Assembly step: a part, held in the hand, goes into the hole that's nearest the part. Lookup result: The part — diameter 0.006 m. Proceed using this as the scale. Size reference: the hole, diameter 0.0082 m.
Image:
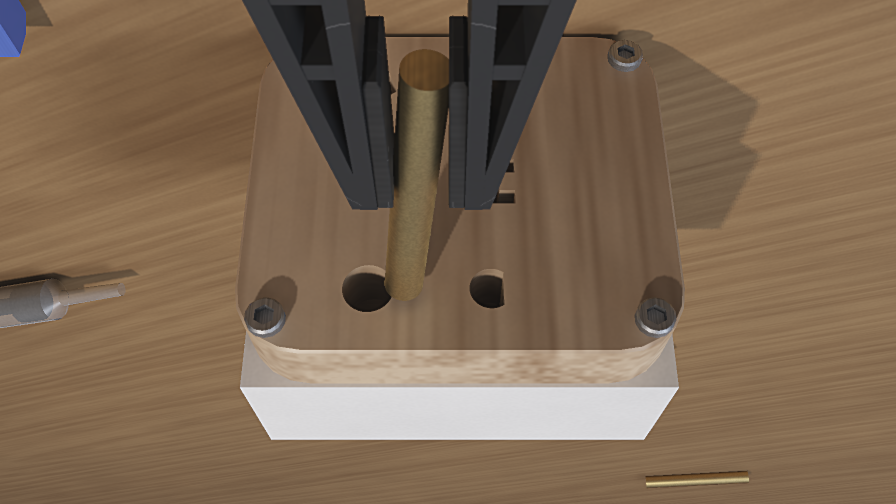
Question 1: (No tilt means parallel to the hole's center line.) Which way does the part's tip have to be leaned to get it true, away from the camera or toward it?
Away
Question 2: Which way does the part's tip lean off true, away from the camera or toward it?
Toward
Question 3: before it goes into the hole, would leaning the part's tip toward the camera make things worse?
yes
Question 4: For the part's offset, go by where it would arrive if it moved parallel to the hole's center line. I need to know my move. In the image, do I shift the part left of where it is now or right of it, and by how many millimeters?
Left of it, 5.7 mm
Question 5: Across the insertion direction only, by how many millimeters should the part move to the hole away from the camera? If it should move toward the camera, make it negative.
+1.0 mm
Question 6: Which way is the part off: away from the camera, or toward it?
toward
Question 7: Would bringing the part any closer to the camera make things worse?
Yes
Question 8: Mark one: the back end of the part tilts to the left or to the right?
right
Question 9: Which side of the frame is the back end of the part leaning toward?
Right
